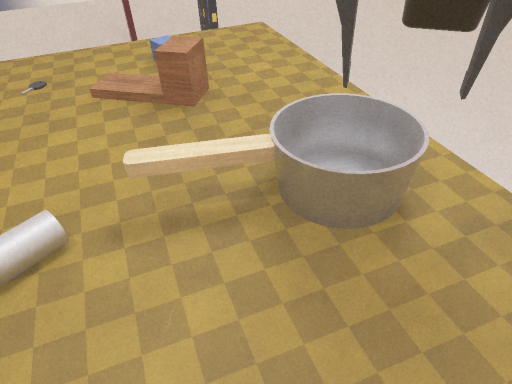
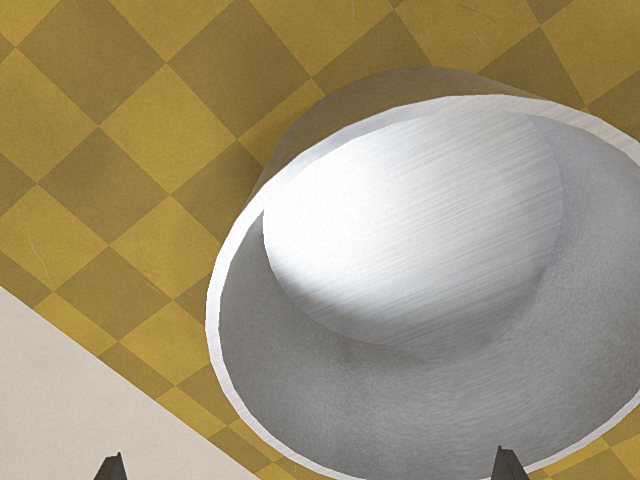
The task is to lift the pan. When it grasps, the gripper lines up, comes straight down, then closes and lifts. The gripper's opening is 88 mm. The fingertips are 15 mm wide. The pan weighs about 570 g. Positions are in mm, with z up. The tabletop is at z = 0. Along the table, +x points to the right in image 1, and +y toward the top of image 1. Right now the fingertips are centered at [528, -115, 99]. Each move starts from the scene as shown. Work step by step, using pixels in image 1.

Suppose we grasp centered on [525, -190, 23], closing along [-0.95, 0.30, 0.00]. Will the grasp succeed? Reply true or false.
Open fingertips: [350, 210] and [466, 231]
Their height above the table: 23 mm
Way in: a finger hits the pan at [355, 173].
Answer: false

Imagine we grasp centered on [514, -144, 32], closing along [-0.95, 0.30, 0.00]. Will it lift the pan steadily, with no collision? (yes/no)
Open fingertips: [329, 169] and [433, 184]
Their height above the table: 32 mm
Way in: clear.
The fingers overlap it by 34 mm from their tips.
Width at the pads: 12 mm
Once gripped, the pads press on it about 15° from head-on.
Weight: about 570 g
Center of mass: [333, 165], 70 mm horizontally from the middle of where it's gripped
That's more twist than the pads can resist.
Answer: no
